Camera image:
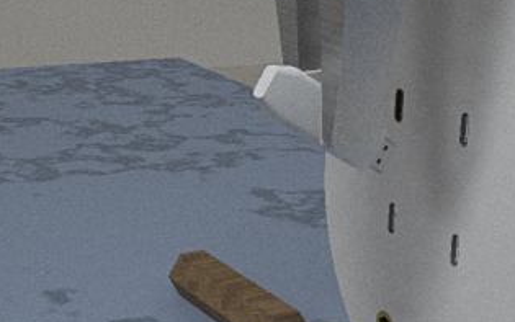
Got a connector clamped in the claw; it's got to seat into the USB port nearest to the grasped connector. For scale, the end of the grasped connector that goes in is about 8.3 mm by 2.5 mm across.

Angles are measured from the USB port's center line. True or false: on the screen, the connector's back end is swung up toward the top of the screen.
True
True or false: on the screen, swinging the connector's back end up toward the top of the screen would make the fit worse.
True
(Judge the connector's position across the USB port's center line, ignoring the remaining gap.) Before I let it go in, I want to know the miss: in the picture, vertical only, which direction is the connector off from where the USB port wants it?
Down
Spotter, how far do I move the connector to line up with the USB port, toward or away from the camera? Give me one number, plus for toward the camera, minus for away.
+2.0 mm
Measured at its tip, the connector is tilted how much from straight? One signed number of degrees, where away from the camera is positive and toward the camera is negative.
+19°
